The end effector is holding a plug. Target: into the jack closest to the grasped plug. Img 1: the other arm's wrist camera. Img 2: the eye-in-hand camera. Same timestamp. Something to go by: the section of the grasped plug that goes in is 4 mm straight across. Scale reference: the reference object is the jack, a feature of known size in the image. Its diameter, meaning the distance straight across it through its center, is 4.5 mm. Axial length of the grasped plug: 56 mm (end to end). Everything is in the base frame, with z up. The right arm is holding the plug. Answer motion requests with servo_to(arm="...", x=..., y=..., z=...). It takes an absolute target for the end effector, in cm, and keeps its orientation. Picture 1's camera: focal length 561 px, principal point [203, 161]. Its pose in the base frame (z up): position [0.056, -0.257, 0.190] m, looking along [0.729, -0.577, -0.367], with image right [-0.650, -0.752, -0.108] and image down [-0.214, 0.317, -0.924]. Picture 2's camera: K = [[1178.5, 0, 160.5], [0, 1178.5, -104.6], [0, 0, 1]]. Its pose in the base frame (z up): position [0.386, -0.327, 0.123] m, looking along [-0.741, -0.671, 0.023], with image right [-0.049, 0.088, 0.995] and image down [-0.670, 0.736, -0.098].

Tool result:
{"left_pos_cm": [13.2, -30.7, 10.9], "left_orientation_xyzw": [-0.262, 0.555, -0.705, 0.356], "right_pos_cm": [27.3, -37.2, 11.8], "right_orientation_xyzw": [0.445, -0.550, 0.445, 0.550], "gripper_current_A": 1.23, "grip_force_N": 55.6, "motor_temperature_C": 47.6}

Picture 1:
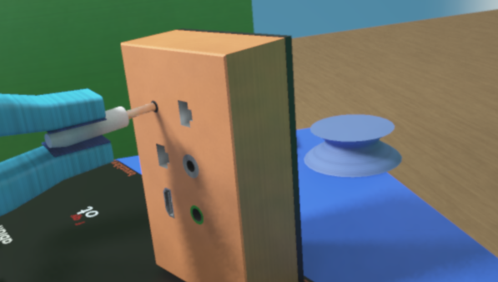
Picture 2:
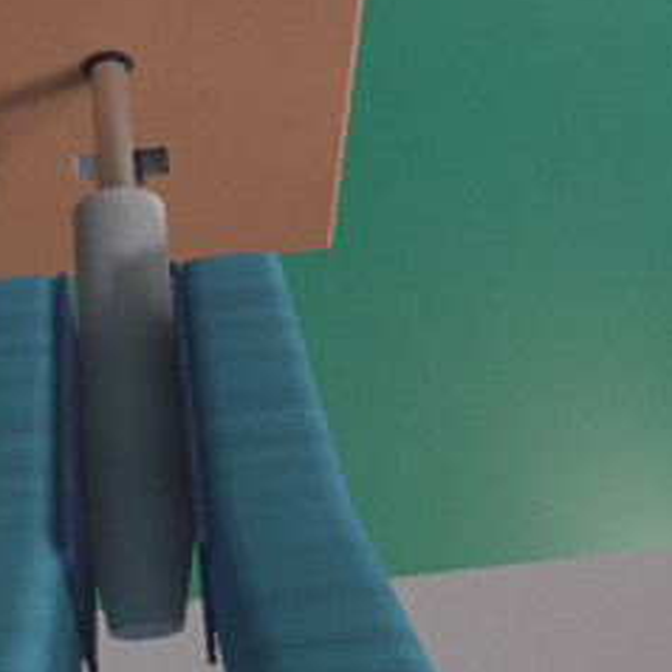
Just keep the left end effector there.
servo_to(arm="left", x=13.2, y=-30.7, z=10.9)
